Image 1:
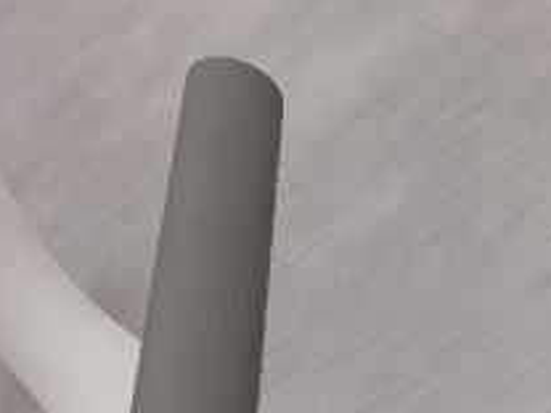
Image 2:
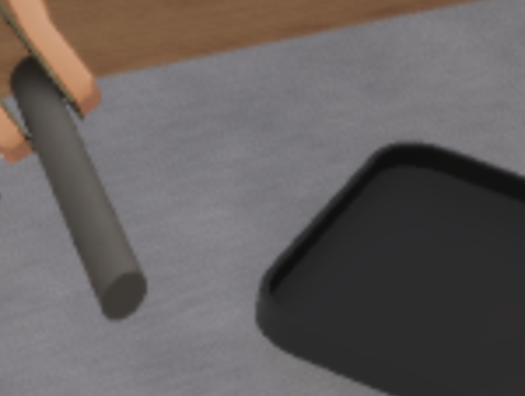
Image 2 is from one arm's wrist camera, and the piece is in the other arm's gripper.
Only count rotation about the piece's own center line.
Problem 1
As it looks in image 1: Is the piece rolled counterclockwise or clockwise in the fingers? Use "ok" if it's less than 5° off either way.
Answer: clockwise
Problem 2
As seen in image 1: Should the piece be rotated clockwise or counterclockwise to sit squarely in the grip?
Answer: counterclockwise
